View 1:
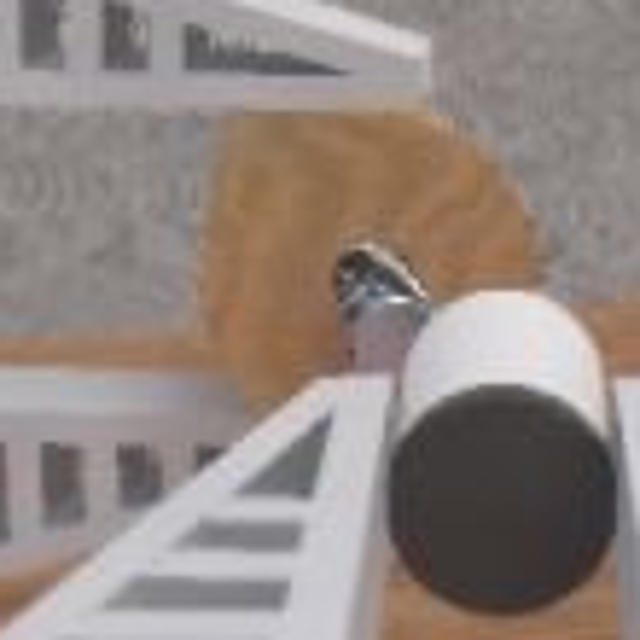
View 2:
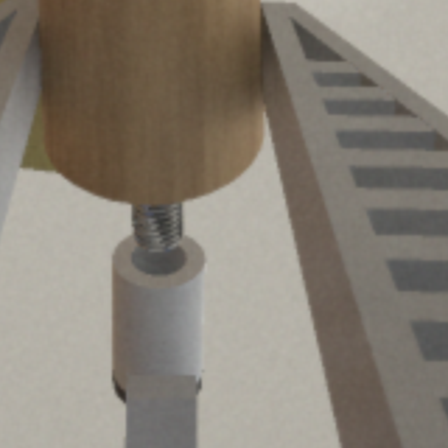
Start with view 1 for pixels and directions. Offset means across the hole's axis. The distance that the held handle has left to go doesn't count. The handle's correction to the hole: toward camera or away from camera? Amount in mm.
Toward camera, 0.9 mm.
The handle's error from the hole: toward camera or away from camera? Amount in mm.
Away from camera, 0.9 mm.
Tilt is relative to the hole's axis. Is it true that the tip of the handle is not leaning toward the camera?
No
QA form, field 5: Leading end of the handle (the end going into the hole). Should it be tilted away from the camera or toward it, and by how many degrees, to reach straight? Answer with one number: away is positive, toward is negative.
3.0°
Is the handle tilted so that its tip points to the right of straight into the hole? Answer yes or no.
yes
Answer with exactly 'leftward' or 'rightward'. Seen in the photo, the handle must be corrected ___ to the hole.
rightward
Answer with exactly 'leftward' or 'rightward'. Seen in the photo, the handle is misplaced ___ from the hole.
leftward
